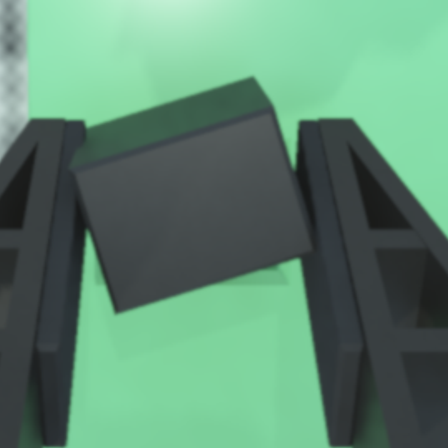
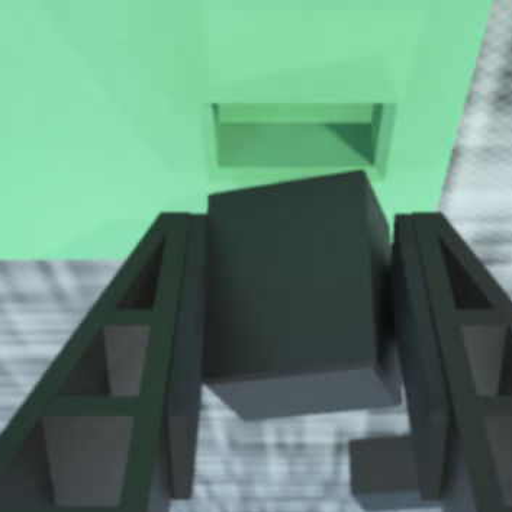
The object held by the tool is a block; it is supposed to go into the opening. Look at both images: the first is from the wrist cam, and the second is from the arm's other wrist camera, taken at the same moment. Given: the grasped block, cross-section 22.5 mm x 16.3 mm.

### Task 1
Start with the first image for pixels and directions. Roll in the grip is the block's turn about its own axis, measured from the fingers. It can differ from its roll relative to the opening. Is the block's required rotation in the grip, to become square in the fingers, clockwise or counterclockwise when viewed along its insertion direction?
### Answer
Clockwise

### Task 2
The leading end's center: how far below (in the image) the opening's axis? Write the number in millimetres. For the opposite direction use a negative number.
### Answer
-8.0

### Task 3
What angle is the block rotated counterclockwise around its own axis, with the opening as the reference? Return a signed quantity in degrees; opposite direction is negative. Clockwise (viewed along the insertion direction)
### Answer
+17.3

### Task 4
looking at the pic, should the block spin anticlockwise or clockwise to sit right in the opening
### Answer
clockwise
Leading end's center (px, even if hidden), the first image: (188, 160)
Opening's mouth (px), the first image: (192, 211)
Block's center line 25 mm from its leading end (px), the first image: (193, 206)
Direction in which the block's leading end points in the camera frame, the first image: [0.00, -0.05, 1.00]
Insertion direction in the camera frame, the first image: [0.00, -0.05, 1.00]
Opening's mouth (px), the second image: (297, 144)
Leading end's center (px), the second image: (301, 206)
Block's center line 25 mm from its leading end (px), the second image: (303, 376)
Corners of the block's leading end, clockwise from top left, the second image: (213, 192), (360, 169), (384, 220), (248, 240)
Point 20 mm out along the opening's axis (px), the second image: (299, 274)
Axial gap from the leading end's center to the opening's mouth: 5.5 mm
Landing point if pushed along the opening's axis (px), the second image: (300, 174)
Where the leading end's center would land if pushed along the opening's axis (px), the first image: (188, 152)

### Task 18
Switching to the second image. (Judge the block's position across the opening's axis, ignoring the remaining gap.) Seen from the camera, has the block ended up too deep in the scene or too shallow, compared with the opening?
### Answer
Too deep
